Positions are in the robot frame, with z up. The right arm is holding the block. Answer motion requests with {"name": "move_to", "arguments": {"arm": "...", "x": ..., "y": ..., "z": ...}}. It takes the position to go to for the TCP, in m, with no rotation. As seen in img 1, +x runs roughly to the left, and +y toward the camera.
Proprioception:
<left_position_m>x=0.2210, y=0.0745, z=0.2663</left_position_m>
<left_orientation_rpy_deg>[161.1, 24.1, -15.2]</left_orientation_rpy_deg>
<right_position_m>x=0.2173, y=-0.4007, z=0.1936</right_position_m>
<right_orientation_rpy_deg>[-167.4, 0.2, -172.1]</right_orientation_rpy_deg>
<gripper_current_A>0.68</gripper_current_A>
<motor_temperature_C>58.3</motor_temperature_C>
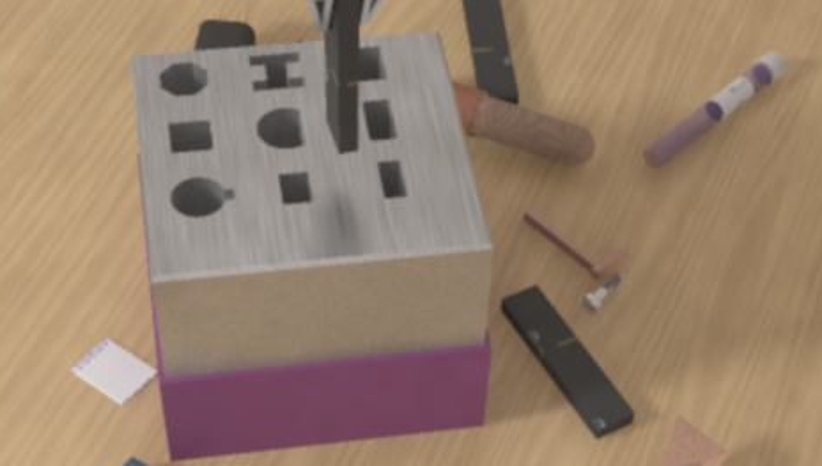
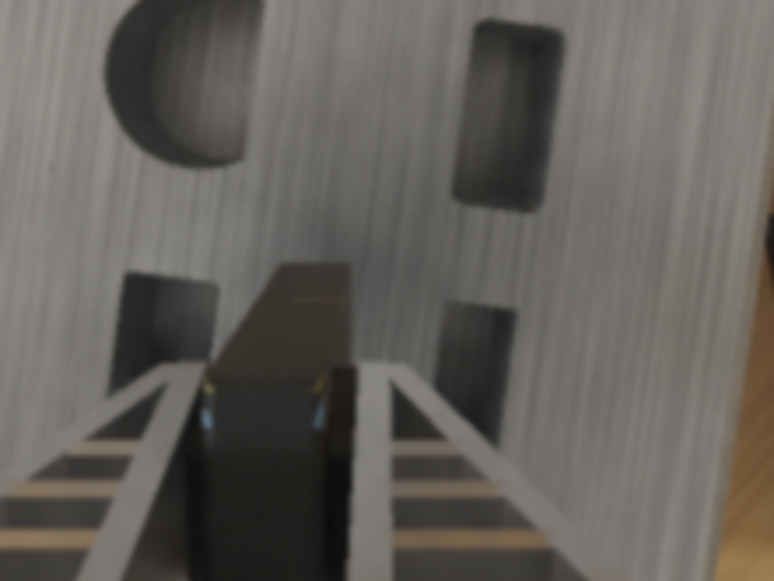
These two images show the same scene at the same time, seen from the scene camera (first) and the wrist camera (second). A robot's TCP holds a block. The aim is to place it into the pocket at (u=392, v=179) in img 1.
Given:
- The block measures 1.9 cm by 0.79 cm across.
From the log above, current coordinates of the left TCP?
x=0.2210, y=0.0745, z=0.2663
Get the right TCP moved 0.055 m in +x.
{"name": "move_to", "arguments": {"arm": "right", "x": 0.2723, "y": -0.4007, "z": 0.1936}}
